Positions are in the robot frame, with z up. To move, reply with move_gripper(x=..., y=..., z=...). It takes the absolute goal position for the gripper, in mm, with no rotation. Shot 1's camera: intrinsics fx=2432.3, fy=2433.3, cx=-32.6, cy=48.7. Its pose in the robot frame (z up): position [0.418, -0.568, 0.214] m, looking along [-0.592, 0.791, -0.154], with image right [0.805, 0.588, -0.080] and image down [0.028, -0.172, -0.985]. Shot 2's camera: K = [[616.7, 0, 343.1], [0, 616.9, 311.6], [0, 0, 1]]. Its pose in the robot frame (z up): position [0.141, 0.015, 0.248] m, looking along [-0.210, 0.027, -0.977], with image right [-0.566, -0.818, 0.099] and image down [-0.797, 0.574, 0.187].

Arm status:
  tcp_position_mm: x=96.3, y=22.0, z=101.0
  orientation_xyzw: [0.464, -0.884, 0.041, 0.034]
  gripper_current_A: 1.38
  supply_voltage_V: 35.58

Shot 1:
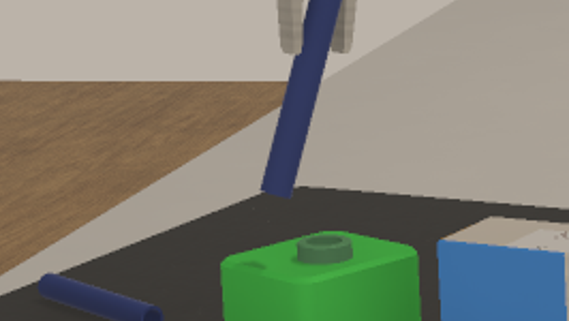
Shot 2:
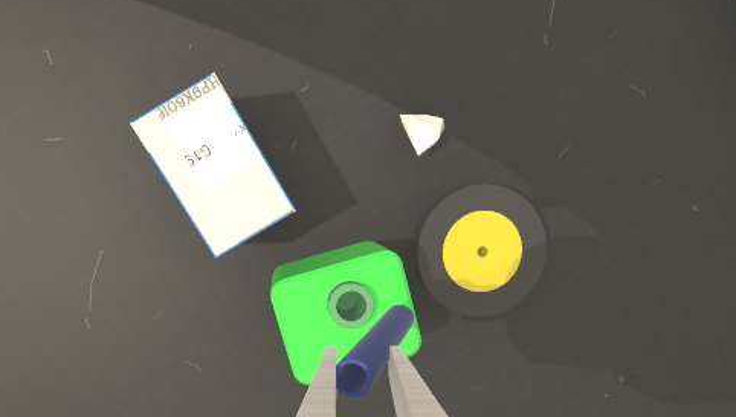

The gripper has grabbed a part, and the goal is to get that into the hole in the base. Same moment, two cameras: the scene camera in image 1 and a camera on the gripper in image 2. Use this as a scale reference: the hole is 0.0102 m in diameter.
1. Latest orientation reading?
[0.464, -0.884, 0.041, 0.034]

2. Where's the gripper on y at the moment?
22.0 mm

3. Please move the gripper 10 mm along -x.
move_gripper(x=86.3, y=22.0, z=101.0)
